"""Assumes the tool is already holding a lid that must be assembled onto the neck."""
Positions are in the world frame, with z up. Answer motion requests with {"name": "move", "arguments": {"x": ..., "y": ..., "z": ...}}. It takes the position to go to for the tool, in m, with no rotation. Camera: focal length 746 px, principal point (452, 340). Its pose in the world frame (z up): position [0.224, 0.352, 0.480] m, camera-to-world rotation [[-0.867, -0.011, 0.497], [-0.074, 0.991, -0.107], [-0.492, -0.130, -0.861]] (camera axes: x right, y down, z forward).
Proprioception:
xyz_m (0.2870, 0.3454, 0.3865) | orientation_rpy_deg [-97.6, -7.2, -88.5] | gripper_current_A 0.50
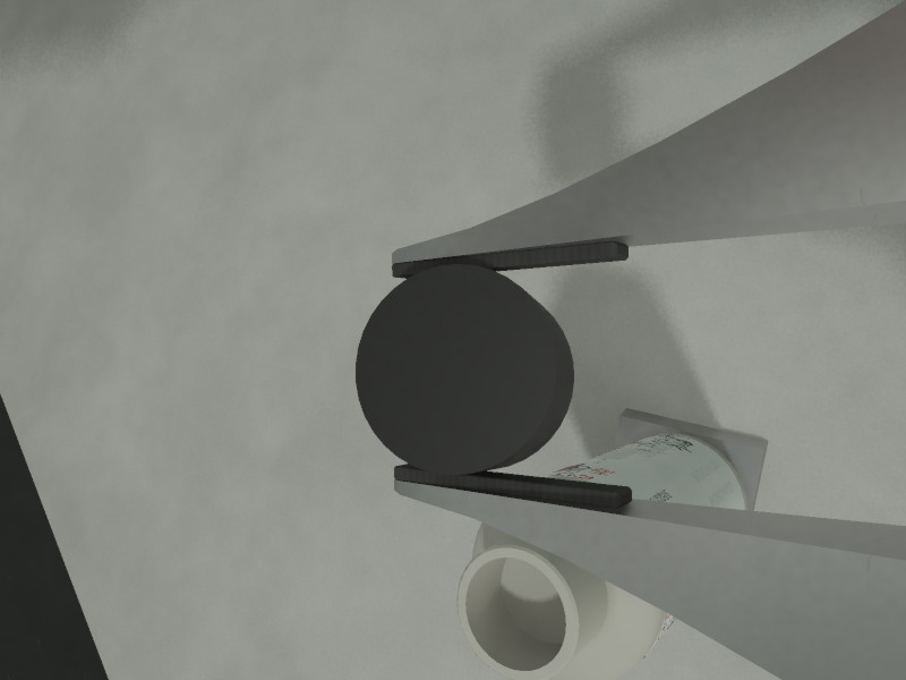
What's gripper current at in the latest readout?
0.50 A
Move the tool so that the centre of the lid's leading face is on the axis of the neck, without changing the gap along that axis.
{"name": "move", "arguments": {"x": 0.2869, "y": 0.3847, "z": 0.3815}}
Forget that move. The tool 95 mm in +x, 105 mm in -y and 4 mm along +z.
{"name": "move", "arguments": {"x": 0.3820, "y": 0.2404, "z": 0.3905}}
